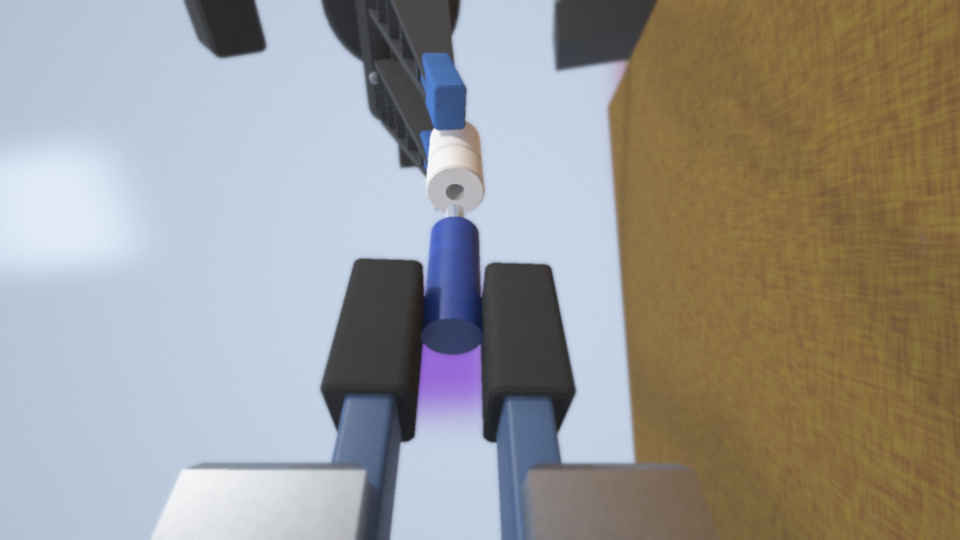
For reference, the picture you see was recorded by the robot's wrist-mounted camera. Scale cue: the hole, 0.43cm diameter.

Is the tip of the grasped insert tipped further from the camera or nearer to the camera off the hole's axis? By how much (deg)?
nearer, 1 degree
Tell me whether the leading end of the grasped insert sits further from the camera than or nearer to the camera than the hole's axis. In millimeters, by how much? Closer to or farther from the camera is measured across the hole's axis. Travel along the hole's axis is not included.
nearer, 1.8 mm
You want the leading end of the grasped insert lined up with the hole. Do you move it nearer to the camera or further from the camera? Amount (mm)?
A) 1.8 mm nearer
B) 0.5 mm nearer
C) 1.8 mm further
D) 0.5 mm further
C
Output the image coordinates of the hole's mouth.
(455, 192)
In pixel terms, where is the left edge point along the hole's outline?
(445, 192)
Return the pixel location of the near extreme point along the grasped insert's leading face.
(455, 203)
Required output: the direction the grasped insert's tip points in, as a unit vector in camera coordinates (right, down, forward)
[-0.02, -0.71, 0.71]
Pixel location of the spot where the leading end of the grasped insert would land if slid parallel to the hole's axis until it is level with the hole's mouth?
(455, 185)
